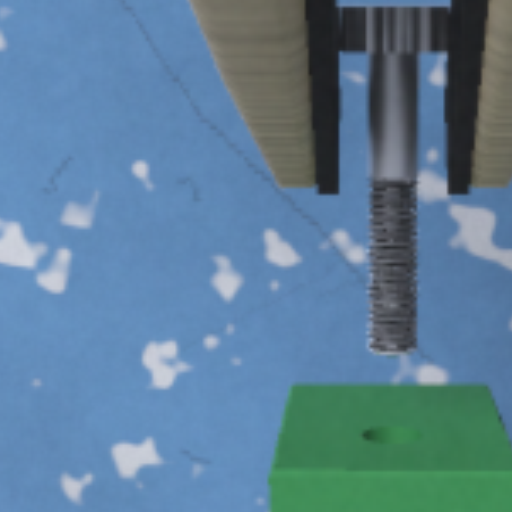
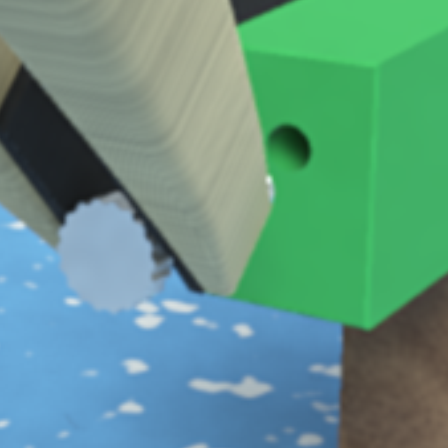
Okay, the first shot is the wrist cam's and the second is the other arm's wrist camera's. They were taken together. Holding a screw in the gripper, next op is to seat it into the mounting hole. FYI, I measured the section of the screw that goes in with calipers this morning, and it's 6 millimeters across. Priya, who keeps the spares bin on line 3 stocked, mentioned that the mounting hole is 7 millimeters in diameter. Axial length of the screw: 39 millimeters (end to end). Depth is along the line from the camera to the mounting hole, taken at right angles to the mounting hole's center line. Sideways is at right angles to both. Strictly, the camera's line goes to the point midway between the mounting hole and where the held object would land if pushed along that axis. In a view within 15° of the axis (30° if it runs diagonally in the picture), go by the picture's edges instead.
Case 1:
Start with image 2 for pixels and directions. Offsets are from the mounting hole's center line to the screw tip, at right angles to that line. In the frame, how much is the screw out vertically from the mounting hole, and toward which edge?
2.8 mm, toward the bottom edge

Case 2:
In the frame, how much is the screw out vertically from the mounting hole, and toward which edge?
2.8 mm, toward the bottom edge

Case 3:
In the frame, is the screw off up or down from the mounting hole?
down

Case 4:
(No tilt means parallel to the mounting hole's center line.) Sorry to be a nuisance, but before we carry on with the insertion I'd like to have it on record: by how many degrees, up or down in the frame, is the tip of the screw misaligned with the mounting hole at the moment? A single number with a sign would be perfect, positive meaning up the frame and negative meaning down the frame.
-3°

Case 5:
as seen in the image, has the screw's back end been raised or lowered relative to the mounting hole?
it's been raised.

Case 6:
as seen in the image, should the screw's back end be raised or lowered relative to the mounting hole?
it should be lowered.

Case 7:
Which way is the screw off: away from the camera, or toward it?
away

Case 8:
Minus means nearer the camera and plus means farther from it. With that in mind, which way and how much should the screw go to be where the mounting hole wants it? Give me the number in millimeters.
-2.1 mm

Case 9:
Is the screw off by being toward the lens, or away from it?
Away from the lens, 2.1 mm.

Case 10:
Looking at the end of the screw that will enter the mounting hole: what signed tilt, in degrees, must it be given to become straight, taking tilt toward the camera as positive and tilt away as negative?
2°
